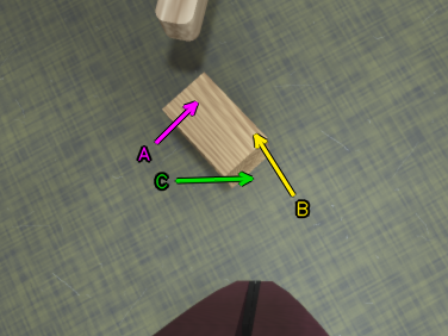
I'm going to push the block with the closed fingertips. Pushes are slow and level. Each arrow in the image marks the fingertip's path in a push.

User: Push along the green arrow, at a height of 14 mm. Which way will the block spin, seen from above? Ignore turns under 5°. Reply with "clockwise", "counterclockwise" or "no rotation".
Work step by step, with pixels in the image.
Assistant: The push goes from (177, 180) to (250, 178).
In the image, it goes mostly right.
The center of mass is at (218, 133).
The push's line passes below the center of mass.
Pushing right, below the center of mass, turns it counterclockwise.
Answer: counterclockwise
